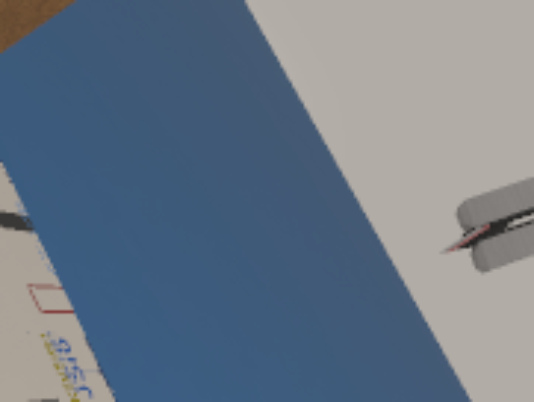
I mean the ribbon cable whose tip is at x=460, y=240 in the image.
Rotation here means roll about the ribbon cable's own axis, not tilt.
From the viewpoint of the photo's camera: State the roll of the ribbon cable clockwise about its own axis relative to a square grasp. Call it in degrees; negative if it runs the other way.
-12
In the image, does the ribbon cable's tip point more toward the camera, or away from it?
toward
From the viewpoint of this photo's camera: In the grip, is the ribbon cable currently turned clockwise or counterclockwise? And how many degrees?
12 degrees counterclockwise
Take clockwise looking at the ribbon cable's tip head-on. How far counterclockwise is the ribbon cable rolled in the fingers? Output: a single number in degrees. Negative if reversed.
12
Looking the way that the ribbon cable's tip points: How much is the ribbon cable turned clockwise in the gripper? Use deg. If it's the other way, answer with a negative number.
12
